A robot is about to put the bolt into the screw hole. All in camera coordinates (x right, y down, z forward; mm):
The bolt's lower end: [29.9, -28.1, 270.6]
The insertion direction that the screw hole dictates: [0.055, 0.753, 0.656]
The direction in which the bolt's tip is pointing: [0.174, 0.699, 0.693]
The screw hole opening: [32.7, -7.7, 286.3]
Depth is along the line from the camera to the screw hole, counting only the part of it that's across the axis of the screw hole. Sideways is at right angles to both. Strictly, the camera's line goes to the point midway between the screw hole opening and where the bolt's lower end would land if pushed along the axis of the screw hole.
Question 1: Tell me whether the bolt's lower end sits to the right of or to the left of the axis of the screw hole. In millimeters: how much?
left, 1.5 mm
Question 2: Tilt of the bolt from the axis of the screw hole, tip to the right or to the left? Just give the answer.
right
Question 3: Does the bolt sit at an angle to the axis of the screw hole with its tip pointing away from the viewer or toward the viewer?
away
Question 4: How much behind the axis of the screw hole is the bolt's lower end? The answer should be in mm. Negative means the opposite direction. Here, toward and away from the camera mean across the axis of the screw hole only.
1.5
